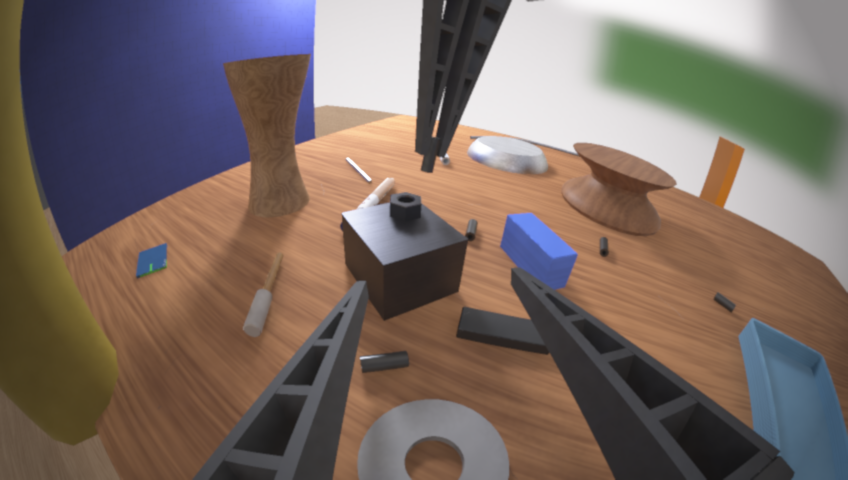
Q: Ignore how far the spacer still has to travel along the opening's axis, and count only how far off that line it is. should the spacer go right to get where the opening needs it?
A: no
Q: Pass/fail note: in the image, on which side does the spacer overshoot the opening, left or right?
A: Right
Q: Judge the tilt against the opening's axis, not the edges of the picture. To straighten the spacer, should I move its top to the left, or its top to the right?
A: Top to the left
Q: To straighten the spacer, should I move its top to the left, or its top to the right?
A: Top to the left
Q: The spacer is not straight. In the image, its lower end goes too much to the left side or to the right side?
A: left
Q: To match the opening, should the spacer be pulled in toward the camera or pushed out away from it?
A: Pulled in
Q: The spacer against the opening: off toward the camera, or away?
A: away
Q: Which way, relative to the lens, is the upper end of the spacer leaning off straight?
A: Away from the lens
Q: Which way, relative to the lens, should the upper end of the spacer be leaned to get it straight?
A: Toward the lens
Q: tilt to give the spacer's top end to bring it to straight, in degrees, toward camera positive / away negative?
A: +7°
